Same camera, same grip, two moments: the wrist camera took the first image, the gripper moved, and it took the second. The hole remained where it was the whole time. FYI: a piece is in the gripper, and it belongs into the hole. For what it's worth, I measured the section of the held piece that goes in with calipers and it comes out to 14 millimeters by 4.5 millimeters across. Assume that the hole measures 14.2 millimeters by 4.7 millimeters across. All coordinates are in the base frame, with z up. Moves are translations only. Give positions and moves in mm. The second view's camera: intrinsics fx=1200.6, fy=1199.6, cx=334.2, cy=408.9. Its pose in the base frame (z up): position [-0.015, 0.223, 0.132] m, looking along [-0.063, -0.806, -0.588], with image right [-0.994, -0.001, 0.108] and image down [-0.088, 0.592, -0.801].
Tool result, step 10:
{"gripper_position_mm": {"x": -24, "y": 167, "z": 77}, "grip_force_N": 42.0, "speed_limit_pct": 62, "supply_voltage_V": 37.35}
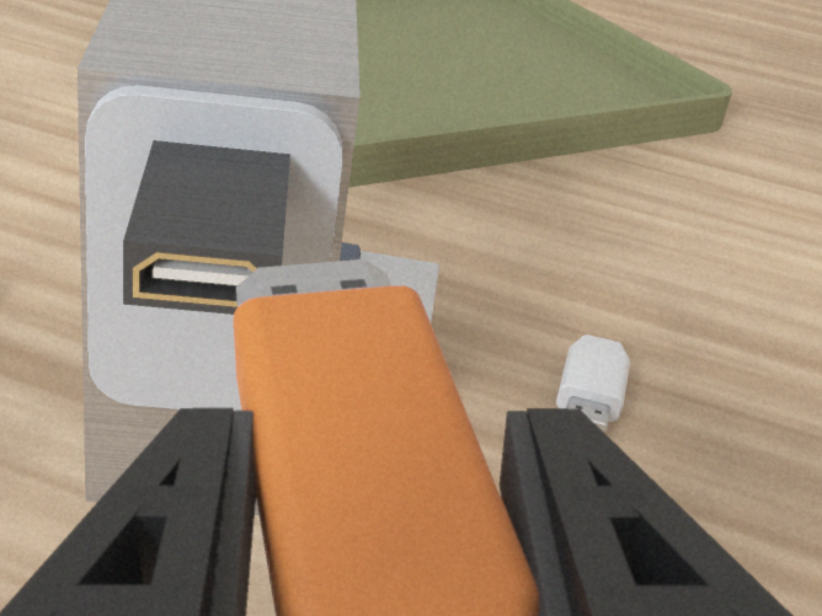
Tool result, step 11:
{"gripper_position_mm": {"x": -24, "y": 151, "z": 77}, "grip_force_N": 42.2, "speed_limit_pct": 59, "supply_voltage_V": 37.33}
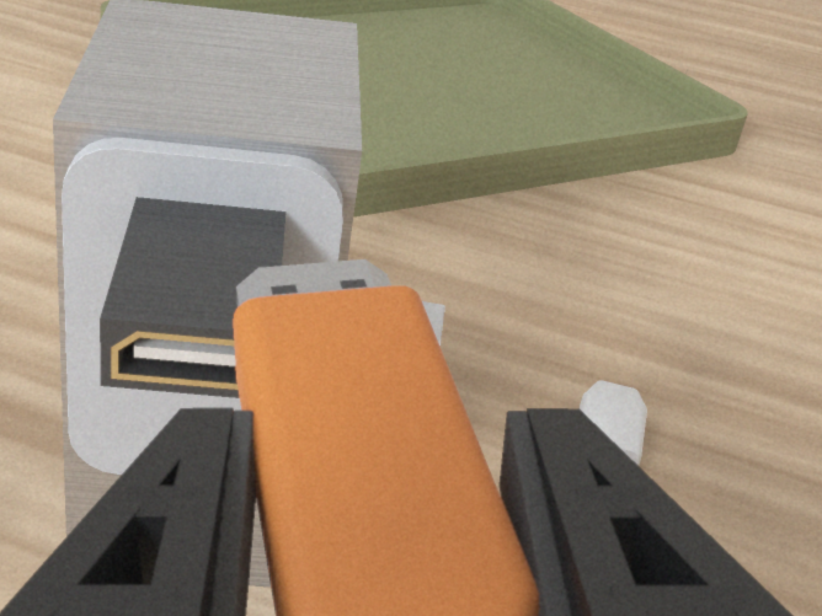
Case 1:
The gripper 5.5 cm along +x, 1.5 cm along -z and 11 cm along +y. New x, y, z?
{"x": 31, "y": 261, "z": 62}
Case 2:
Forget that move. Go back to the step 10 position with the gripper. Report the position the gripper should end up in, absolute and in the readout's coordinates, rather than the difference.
{"x": -24, "y": 167, "z": 77}
